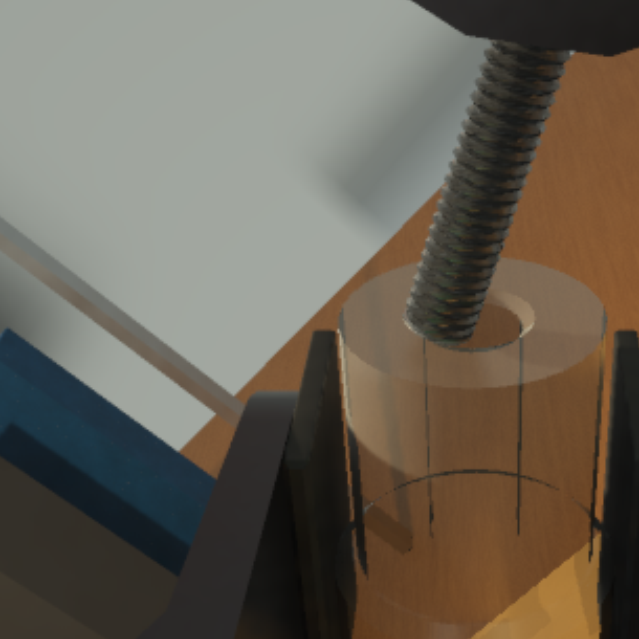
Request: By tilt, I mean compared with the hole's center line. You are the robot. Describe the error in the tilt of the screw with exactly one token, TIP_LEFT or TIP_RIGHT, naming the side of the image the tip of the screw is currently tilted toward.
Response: TIP_LEFT

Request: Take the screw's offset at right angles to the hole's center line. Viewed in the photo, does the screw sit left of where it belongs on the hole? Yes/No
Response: Yes

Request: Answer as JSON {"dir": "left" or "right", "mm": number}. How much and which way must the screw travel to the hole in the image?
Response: {"dir": "right", "mm": 2}

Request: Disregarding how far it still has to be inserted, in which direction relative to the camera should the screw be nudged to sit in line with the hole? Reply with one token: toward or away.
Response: away

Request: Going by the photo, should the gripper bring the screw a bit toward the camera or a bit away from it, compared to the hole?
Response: A bit away from the camera, 2 mm.

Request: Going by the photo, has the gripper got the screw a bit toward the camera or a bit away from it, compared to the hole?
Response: A bit toward the camera, 2 mm.
